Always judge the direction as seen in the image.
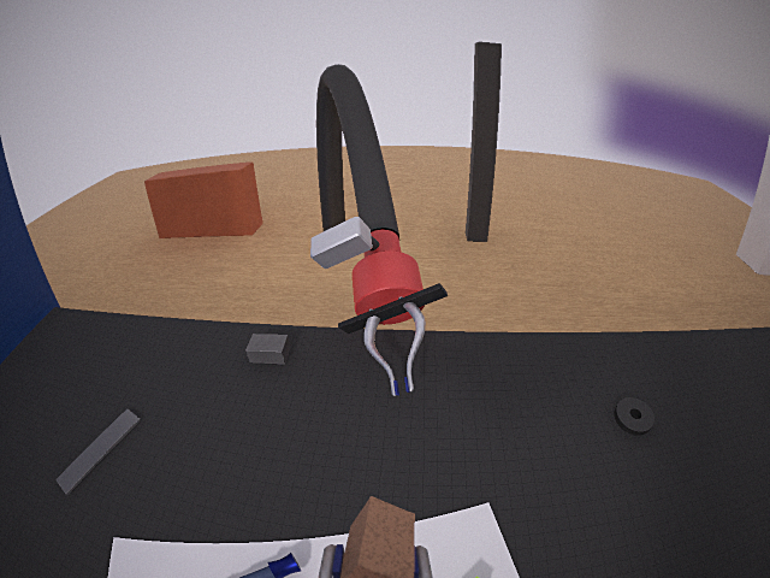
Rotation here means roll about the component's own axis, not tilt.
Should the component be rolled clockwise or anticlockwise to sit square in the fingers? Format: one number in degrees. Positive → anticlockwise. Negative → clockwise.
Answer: 26
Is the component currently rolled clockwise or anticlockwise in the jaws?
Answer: Clockwise
